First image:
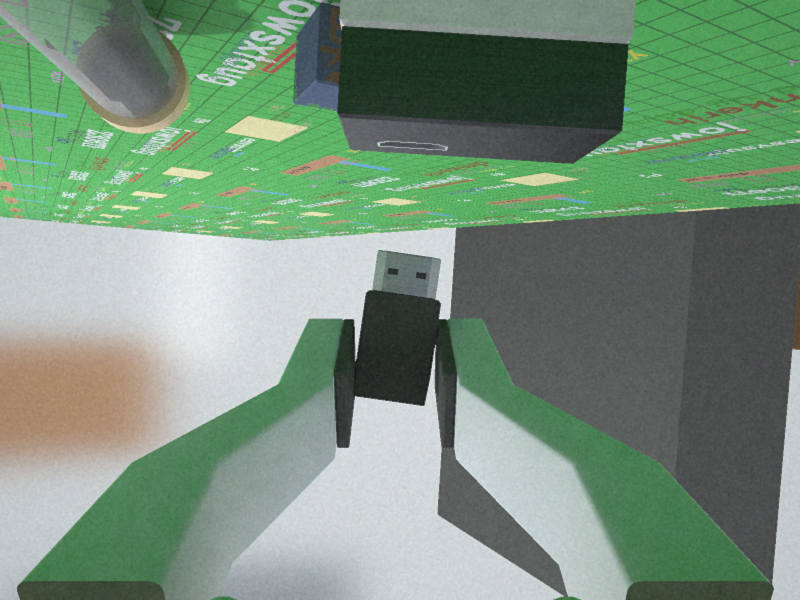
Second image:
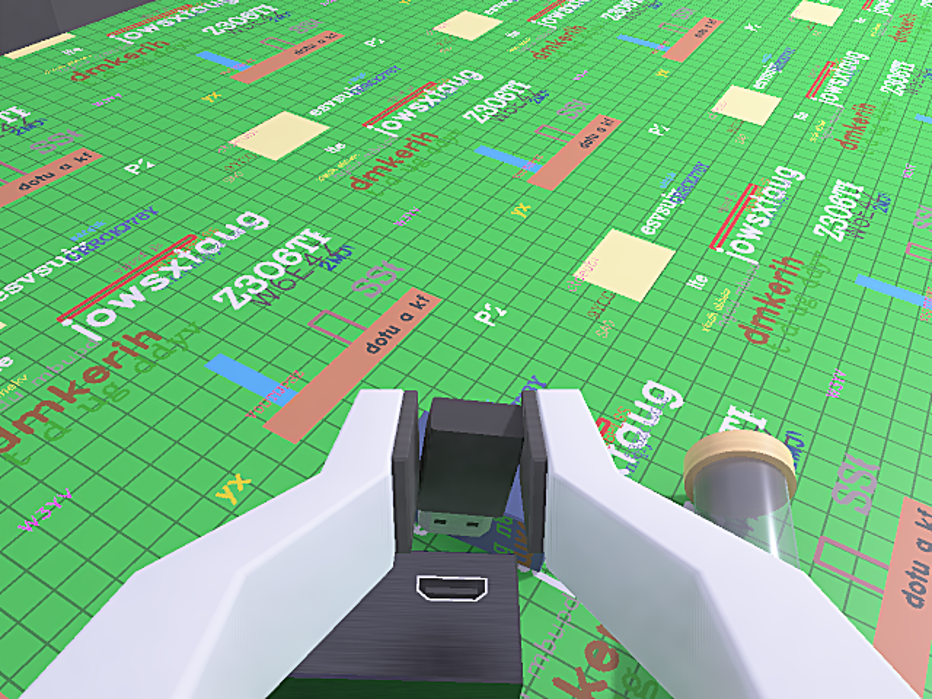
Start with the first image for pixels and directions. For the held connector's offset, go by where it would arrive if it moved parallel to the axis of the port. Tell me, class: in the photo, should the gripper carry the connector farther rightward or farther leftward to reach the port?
It should carry it farther leftward.

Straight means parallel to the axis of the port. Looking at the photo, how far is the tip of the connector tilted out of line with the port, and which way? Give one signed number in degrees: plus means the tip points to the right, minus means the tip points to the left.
5°
